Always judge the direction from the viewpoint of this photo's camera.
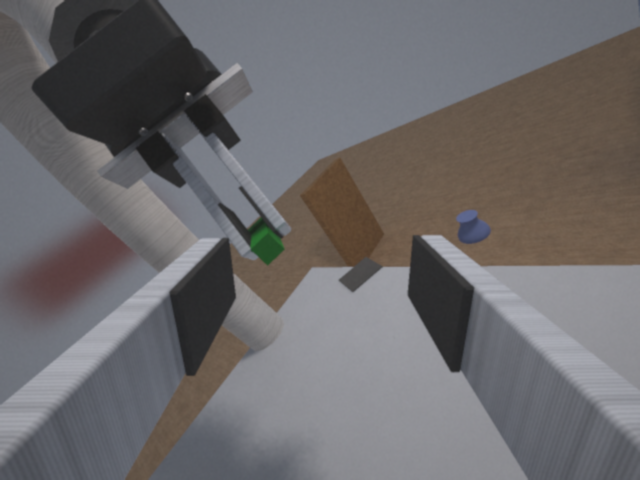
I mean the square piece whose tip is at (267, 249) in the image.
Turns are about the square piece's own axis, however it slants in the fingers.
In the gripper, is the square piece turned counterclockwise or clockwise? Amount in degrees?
Counterclockwise, 5°
